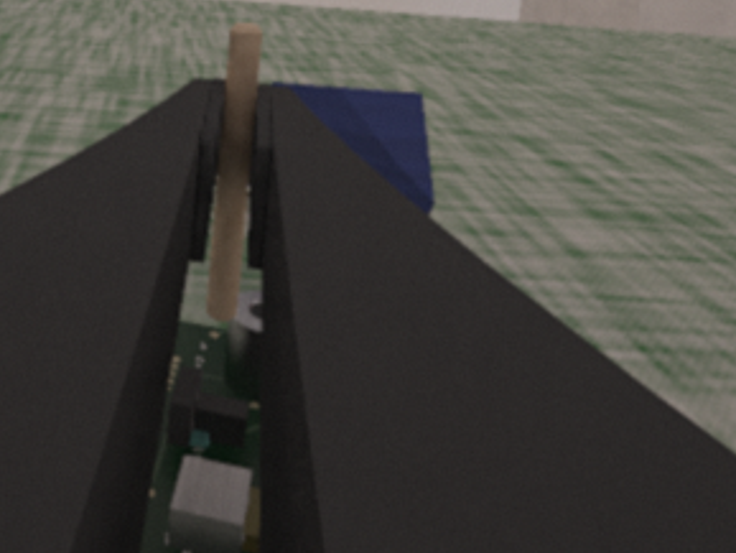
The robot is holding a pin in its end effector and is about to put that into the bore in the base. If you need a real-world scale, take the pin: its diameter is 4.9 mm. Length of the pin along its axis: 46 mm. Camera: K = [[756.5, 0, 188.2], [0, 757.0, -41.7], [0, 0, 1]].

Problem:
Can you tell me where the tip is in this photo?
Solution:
(220, 315)
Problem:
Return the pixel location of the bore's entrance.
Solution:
(266, 310)
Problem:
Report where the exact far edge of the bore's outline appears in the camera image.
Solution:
(267, 301)
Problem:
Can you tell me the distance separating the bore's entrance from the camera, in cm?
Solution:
13.5 cm
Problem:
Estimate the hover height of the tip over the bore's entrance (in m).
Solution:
0.001 m
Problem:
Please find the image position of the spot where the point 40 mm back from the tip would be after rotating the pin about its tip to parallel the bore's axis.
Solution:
(243, 63)
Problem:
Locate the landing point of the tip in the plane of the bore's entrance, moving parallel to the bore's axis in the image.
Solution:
(220, 324)
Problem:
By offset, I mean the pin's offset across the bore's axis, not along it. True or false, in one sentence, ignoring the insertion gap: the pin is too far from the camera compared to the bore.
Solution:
False, it is not too far from the camera.
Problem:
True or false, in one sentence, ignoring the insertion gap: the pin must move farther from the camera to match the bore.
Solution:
True, it must move farther from the camera.
